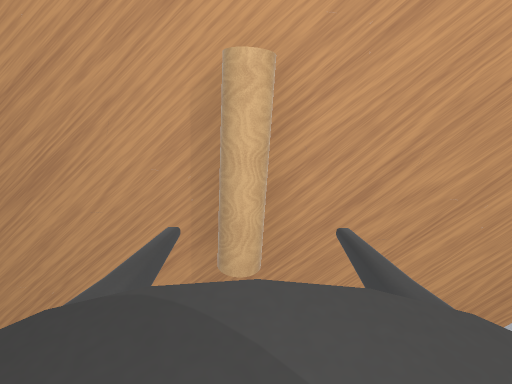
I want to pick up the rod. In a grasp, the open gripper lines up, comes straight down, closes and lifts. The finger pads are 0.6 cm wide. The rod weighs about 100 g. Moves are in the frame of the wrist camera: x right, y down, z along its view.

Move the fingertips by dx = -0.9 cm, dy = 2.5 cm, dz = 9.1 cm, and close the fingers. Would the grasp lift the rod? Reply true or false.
true

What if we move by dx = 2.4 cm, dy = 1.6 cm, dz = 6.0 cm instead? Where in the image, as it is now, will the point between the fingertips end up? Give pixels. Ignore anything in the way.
(290, 242)

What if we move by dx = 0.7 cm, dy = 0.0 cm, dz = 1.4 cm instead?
(271, 227)

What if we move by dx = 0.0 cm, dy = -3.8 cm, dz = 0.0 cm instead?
(258, 151)

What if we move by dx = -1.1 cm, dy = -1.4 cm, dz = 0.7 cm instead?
(236, 202)
